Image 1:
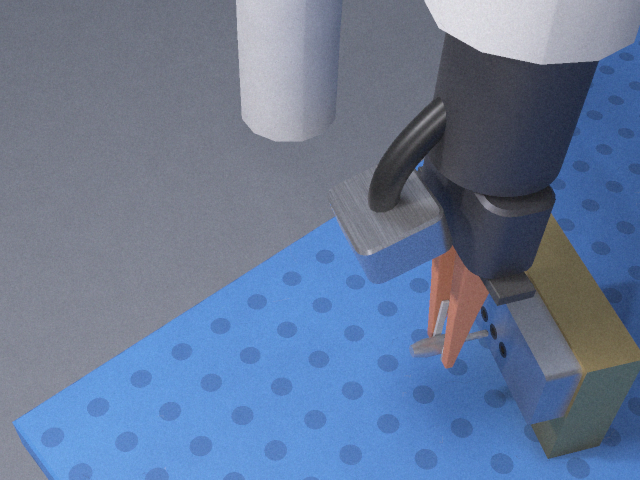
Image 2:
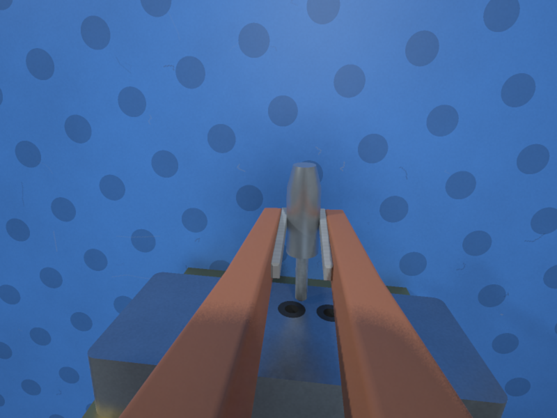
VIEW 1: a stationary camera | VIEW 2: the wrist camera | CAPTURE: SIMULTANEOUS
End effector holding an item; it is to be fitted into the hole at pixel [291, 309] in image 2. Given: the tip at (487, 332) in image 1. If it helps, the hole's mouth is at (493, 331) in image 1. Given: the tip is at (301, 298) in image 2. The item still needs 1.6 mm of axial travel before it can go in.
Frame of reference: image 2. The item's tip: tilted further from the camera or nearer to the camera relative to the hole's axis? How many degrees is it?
further, 2 deg

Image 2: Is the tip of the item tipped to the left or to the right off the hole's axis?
right

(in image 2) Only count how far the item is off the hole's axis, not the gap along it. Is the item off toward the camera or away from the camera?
away from the camera
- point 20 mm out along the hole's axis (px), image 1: (459, 339)
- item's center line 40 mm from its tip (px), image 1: (421, 348)
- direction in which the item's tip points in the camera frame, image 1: [0.95, -0.20, 0.25]
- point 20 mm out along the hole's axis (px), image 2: (296, 254)
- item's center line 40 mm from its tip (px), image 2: (304, 184)
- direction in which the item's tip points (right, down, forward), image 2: [0.00, 0.94, 0.35]
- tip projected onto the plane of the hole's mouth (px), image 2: (300, 302)
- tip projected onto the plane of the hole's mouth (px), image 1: (490, 332)
